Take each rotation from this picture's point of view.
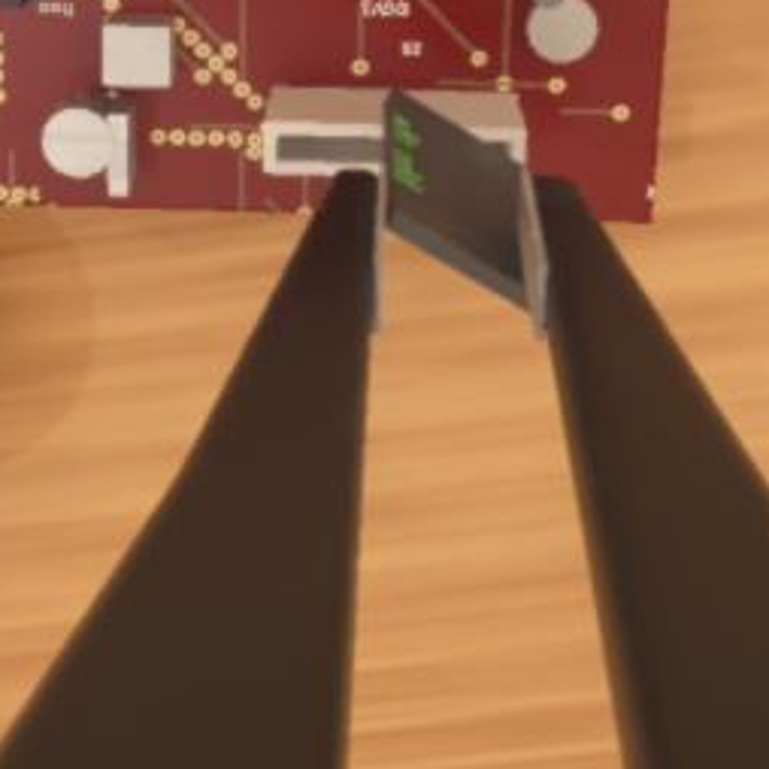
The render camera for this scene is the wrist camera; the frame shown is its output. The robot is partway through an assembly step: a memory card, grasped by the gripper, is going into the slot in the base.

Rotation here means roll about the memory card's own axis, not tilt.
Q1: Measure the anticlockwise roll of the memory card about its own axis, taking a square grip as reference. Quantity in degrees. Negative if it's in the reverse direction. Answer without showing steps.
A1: -31
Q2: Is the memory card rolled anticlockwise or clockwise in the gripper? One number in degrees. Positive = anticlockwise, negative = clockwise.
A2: -31
